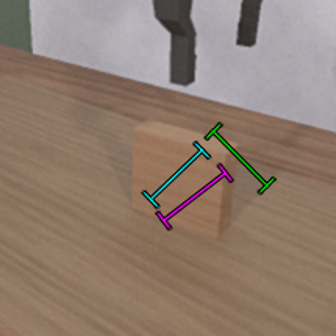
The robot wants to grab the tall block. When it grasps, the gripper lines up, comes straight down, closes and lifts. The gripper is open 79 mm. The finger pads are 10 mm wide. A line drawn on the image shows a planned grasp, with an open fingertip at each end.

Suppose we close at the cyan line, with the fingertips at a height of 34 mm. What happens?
It's held firmly, and lifts cleanly.
